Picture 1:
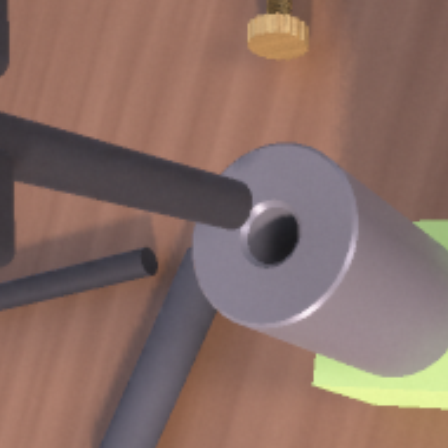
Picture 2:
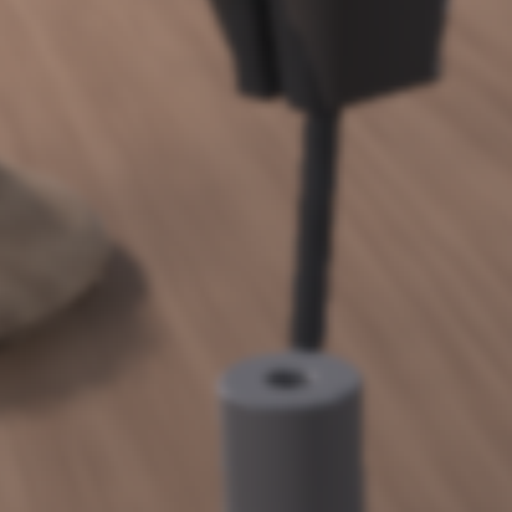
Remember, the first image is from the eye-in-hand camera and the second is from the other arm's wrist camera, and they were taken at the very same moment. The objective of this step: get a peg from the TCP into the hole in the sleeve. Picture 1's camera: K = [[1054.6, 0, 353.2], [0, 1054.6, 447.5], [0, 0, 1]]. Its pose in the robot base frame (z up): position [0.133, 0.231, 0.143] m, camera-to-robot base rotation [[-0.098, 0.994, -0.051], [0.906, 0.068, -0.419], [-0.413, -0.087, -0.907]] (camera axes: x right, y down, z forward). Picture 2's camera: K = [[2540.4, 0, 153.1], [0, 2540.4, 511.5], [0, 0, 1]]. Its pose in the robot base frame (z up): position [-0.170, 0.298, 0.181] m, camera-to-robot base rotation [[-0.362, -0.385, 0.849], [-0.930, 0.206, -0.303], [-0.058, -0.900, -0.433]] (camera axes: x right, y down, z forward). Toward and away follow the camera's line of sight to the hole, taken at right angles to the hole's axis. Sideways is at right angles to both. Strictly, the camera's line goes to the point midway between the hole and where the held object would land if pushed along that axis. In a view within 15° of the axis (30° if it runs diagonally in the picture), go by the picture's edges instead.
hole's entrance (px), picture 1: (270, 234)
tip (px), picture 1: (233, 204)
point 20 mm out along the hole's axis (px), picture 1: (151, 167)
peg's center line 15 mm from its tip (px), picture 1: (116, 174)
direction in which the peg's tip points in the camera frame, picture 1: [0.56, -0.02, 0.83]
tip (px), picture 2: (306, 348)
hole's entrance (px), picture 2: (289, 377)
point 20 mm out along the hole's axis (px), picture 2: (284, 230)
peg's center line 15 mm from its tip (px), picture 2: (314, 232)
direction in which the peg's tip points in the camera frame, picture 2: [-0.05, 0.96, 0.27]
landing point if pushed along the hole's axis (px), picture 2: (308, 379)
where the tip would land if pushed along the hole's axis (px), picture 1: (255, 217)

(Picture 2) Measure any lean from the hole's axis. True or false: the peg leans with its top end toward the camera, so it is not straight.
False

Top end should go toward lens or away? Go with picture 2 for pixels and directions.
toward

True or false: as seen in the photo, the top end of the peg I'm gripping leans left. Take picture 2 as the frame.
False

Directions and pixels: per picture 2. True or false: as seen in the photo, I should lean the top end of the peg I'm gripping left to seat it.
True

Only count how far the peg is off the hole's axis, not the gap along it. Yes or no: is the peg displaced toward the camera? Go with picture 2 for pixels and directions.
Yes
